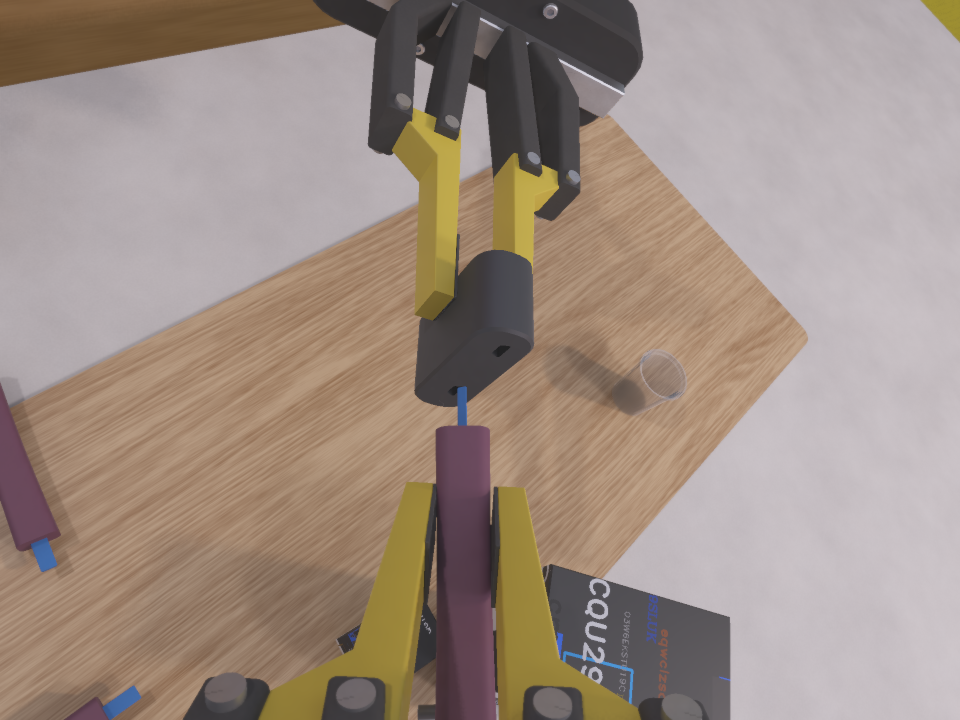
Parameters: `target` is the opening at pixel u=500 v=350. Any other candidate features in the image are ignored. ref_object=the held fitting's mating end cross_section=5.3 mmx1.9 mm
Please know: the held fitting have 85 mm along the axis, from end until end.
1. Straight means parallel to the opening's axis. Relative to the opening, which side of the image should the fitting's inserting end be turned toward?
Right
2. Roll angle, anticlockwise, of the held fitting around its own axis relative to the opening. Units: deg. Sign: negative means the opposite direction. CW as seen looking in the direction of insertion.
+26.6
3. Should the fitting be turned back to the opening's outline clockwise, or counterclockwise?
clockwise
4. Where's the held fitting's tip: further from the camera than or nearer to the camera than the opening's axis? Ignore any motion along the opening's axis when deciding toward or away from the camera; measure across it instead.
Nearer
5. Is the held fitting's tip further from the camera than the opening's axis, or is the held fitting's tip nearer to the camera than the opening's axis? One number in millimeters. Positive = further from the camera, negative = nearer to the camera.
-6.5
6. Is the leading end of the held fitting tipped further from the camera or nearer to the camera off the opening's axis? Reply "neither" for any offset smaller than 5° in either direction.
neither
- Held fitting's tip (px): [461, 391]
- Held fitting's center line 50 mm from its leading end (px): [464, 635]
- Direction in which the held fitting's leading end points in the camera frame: [-0.02, -0.88, 0.48]
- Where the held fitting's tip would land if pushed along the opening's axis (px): [464, 335]
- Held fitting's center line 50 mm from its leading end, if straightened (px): [452, 635]
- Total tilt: 2.5°
